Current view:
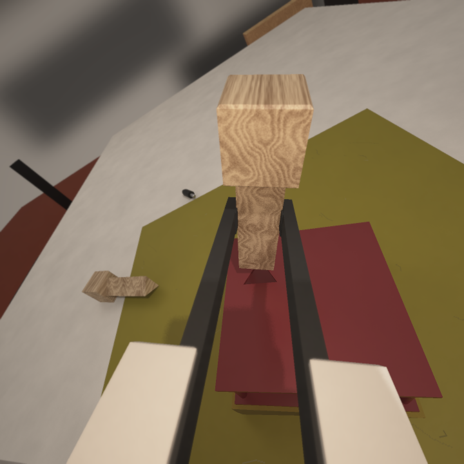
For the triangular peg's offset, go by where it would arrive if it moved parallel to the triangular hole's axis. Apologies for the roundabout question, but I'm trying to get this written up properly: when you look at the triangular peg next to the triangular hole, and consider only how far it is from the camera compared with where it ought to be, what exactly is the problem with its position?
It's too far from the camera
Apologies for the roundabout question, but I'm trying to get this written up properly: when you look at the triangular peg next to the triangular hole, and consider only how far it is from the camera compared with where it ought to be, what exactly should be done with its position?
Move it closer to the camera
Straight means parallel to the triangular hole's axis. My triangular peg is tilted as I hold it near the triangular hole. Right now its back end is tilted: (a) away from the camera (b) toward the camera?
b
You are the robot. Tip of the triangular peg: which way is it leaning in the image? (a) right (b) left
b
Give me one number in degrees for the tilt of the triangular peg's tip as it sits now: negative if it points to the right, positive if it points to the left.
+12°
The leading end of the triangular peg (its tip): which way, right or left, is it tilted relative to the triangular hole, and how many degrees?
Left, 12°
